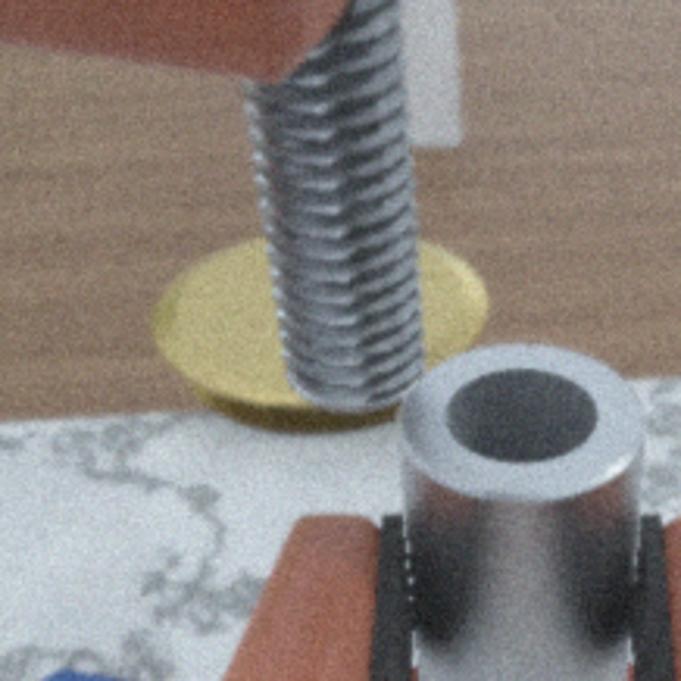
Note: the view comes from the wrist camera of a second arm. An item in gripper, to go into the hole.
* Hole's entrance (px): [521, 414]
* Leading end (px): [357, 372]
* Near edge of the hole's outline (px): [527, 463]
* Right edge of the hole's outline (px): [597, 410]
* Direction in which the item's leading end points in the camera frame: [-0.02, 0.70, 0.72]
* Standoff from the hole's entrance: 1.5 mm
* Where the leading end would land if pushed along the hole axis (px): [358, 389]
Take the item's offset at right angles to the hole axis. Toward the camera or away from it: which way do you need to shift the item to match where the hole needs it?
Toward
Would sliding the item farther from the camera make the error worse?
Yes
